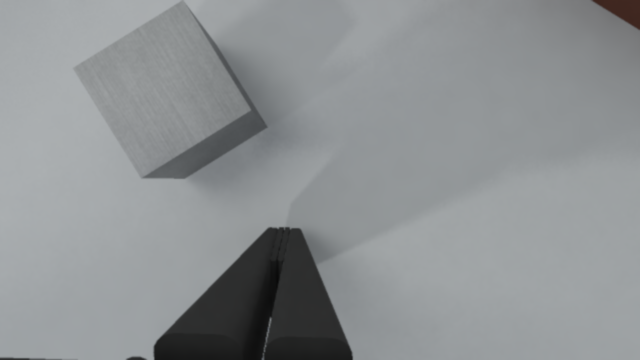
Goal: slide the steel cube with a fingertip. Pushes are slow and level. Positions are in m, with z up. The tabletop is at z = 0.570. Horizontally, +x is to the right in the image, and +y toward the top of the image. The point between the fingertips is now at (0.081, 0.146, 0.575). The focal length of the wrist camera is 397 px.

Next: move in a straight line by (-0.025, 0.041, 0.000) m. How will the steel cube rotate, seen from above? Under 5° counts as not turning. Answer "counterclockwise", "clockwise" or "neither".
neither

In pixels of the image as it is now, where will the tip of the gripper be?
(202, 119)

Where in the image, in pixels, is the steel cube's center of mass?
(183, 101)

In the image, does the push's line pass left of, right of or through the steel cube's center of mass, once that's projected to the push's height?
Through it

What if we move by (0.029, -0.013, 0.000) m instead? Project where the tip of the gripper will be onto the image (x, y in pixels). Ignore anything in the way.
(377, 293)
